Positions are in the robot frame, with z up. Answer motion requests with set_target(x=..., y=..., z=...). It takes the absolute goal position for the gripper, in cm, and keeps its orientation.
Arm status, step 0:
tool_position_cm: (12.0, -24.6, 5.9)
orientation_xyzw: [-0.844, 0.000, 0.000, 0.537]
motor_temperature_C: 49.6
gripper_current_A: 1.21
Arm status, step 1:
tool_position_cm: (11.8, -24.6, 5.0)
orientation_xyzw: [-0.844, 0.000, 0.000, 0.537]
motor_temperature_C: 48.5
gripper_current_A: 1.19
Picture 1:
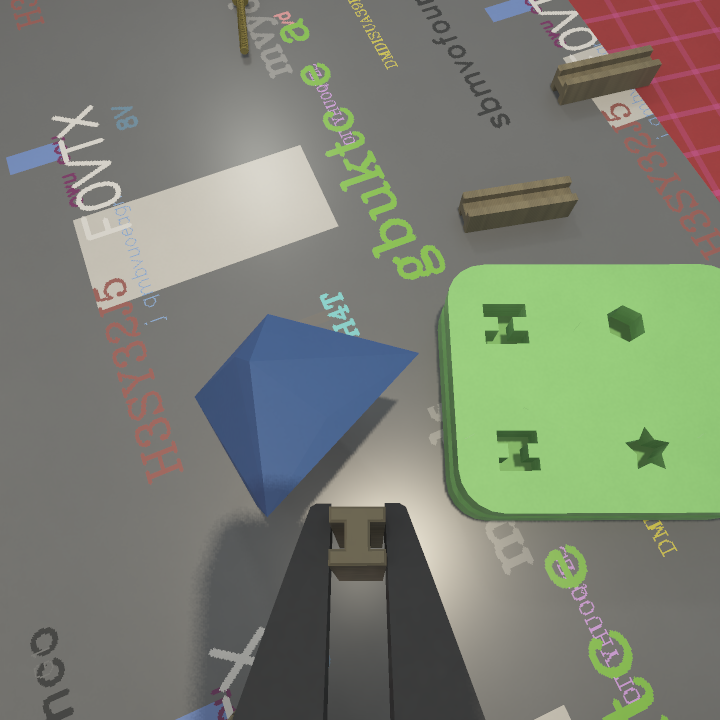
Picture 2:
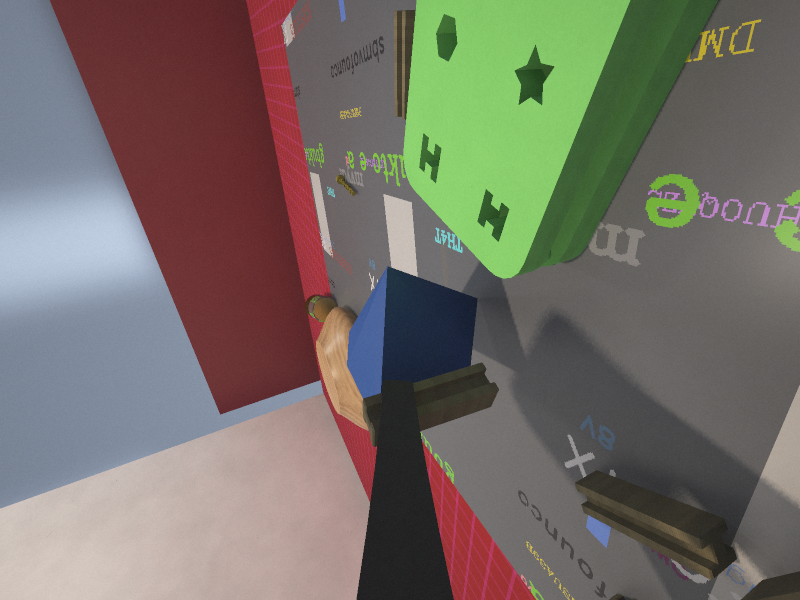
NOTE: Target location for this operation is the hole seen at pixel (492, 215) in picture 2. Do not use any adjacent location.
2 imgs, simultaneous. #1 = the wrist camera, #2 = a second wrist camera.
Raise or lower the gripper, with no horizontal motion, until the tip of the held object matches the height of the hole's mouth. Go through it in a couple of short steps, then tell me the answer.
Now at (11.8, -24.6, 5.0)
Move by (0.0, 0.0, -0.7)
x: 11.8 + 0.0 = 11.8
y: -24.6 + 0.0 = -24.6
z: 5.0 - 0.7 = 4.3
Final answer: set_target(x=11.8, y=-24.6, z=4.3)
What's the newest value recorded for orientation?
[-0.844, 0.000, 0.000, 0.537]
